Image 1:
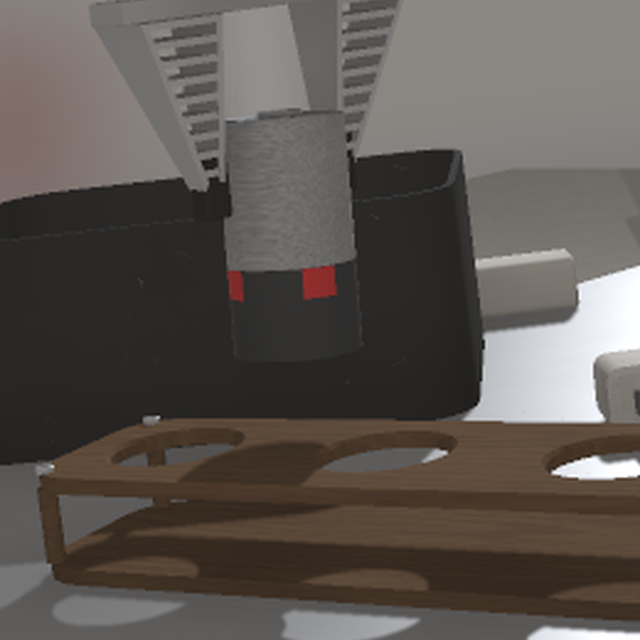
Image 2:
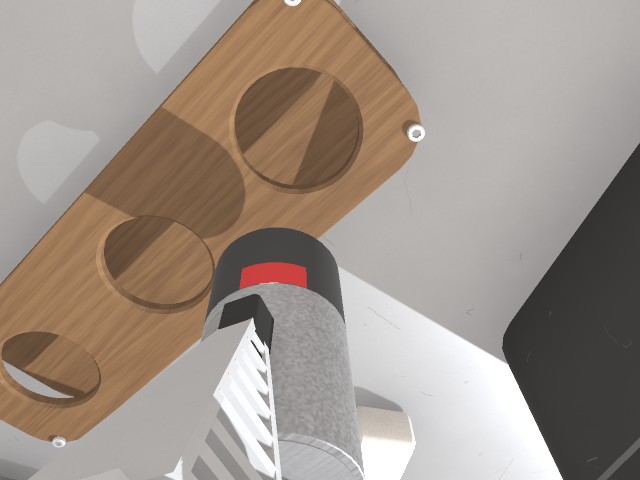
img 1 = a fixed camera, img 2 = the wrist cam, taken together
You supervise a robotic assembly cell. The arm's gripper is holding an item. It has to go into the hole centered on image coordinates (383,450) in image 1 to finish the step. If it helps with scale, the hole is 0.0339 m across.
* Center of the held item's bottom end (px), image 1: (298,351)
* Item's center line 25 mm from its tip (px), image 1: (290,255)
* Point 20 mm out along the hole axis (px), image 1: (373,369)
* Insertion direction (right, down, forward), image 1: [0.12, 0.99, 0.07]
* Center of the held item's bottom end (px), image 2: (277,279)
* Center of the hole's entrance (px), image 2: (156,267)
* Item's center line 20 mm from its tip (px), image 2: (275,330)
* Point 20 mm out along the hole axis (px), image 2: (138,307)
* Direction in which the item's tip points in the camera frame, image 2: [-0.05, -0.54, 0.84]
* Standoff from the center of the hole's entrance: 19.6 mm
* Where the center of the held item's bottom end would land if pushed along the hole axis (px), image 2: (280,242)
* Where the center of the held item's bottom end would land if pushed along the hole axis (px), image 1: (308,426)

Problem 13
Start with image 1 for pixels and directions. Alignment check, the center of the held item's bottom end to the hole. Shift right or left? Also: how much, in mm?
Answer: 17.8 mm right

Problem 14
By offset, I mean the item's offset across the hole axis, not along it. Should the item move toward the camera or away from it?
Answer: toward

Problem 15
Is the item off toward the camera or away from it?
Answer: away

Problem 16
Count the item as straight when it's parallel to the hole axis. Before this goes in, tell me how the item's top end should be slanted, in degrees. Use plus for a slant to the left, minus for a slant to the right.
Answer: +3°

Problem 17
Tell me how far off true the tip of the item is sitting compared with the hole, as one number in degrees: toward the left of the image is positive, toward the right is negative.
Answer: 3°

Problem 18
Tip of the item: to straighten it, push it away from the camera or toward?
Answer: Away

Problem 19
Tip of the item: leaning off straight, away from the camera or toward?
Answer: Toward

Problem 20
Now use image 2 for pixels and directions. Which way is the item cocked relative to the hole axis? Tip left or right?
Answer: Left

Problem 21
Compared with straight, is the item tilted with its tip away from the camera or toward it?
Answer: It's tilted with its tip toward the camera.
